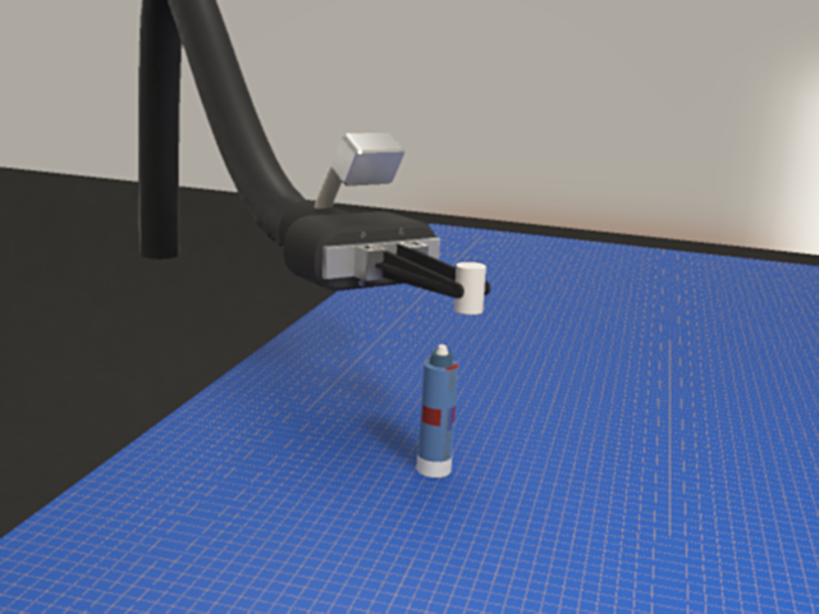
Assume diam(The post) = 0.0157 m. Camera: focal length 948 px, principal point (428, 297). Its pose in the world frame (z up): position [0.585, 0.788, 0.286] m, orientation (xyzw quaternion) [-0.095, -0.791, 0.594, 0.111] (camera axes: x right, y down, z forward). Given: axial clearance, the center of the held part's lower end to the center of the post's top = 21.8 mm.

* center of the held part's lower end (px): (468, 310)
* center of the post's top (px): (442, 346)
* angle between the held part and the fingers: 90°
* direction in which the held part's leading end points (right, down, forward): [-0.05, 0.97, 0.24]
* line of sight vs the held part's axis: 75°
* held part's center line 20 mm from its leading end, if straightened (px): (470, 281)
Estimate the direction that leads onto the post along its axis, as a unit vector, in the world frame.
[0.00, 0.00, -1.00]
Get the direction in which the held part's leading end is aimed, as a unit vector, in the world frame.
[0.00, 0.03, -1.00]
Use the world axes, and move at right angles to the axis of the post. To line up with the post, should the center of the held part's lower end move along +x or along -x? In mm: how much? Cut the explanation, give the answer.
18.3 mm +x
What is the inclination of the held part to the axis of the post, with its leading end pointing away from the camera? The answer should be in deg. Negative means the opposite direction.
-1
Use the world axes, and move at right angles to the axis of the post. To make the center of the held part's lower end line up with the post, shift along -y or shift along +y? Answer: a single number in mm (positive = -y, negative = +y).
-6.4
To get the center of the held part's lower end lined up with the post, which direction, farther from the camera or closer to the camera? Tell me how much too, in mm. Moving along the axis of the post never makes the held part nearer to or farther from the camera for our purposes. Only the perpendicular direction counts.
Unclear from this view: probably between 14.0 mm closer and 2.0 mm closer. I'd look again from closer, or from another side.
